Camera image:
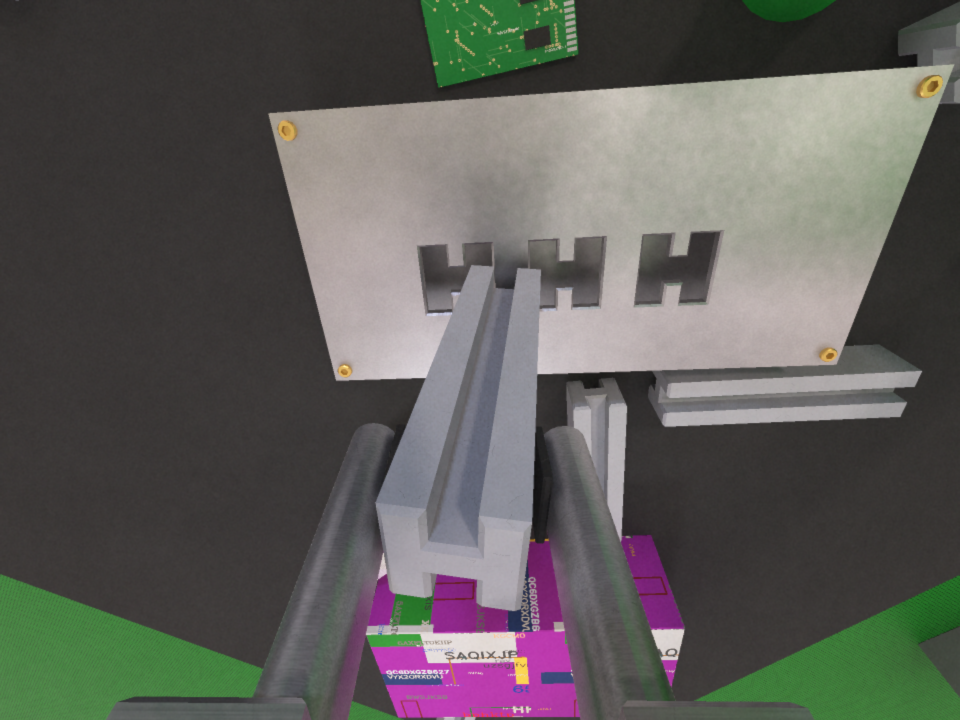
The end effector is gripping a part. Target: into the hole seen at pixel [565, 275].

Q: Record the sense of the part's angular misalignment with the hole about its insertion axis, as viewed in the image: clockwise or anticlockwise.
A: clockwise
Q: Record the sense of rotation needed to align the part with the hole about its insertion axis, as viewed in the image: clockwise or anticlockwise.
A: anticlockwise
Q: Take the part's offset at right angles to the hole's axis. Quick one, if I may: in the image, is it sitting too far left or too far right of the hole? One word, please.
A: left
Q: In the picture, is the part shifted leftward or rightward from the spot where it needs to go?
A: It's shifted leftward.
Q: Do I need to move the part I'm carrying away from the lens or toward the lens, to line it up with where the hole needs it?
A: I need to move it toward the lens.
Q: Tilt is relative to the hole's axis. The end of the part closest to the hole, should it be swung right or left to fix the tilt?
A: It should be swung left.
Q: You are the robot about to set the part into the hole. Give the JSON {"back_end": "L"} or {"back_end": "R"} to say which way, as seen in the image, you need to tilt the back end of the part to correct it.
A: {"back_end": "R"}
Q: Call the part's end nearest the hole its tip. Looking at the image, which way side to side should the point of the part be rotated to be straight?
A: Left
